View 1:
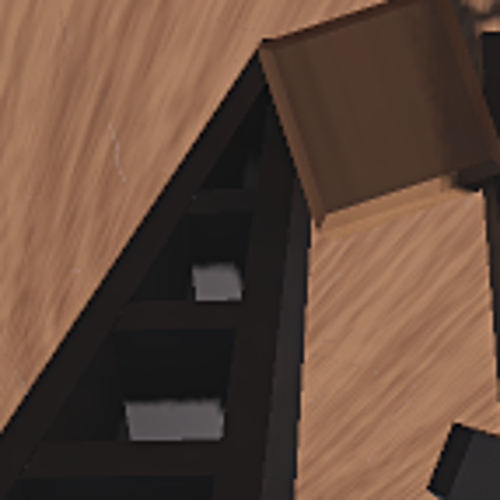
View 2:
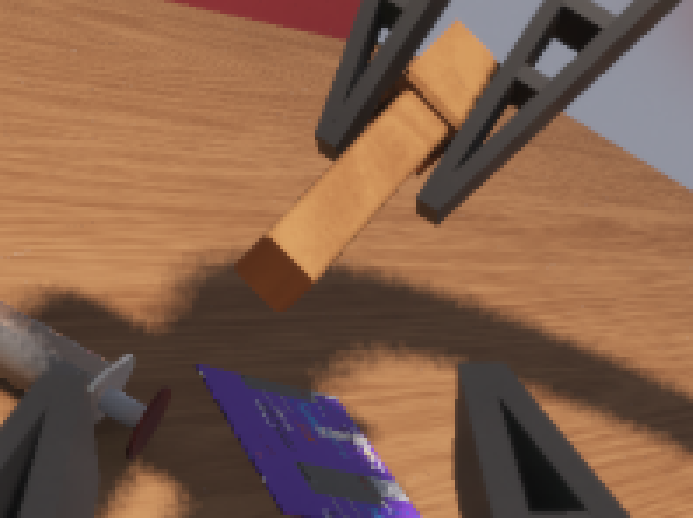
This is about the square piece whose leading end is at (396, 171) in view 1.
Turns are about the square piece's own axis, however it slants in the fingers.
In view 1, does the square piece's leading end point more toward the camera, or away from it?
away
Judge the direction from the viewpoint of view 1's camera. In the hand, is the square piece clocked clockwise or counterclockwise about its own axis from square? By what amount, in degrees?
17° counterclockwise
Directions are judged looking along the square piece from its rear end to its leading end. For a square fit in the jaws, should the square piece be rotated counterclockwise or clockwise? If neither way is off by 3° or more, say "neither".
clockwise
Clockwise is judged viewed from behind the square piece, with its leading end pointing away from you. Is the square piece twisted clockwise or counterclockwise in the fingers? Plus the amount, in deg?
17° counterclockwise
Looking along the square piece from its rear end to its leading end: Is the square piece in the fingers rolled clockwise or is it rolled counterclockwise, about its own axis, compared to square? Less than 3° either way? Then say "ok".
counterclockwise
